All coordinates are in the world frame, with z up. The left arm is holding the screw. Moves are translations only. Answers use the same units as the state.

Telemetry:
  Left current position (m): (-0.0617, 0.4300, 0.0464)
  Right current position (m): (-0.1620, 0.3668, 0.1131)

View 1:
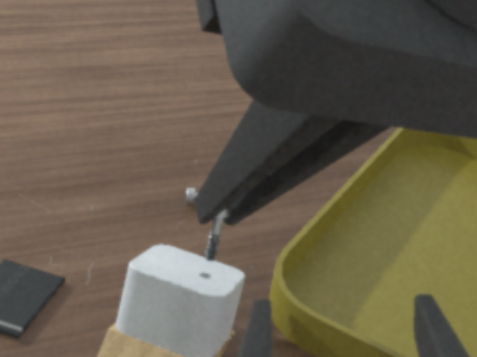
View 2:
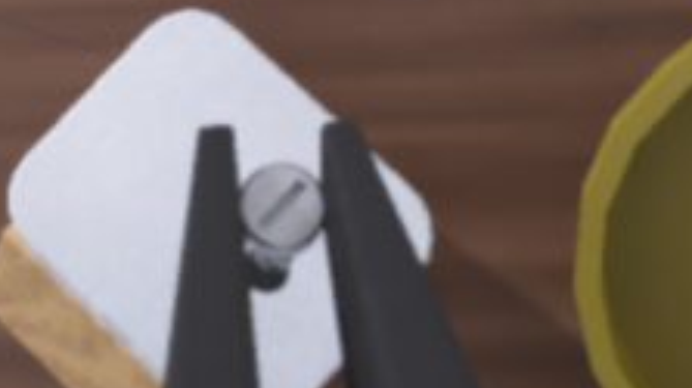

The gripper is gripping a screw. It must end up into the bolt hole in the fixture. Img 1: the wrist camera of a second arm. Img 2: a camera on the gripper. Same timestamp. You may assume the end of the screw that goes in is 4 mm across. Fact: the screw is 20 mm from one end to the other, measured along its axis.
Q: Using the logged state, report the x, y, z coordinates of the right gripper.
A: (-0.1620, 0.3668, 0.1131)

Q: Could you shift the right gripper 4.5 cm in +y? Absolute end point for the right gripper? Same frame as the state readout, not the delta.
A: (-0.1620, 0.4118, 0.1131)
